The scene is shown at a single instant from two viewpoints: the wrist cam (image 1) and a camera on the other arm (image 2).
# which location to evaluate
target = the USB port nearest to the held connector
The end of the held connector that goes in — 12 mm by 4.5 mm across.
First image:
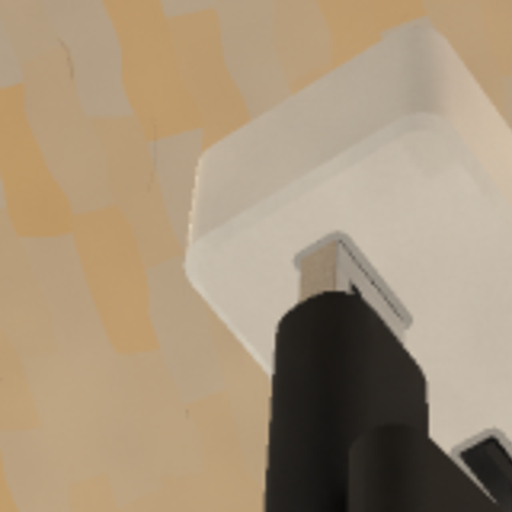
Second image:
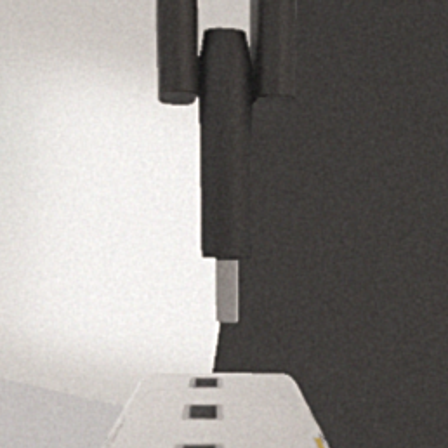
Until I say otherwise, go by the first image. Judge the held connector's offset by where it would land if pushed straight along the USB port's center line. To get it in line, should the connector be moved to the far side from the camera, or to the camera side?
To the far side from the camera, 7.4 mm.
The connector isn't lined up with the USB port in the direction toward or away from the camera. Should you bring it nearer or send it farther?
Farther
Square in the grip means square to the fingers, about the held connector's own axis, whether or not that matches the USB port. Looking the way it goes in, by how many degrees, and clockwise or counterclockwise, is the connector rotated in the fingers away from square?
It's rotated 5.7° clockwise away from square.
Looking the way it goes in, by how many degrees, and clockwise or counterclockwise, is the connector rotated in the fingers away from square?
It's rotated 5.7° clockwise away from square.
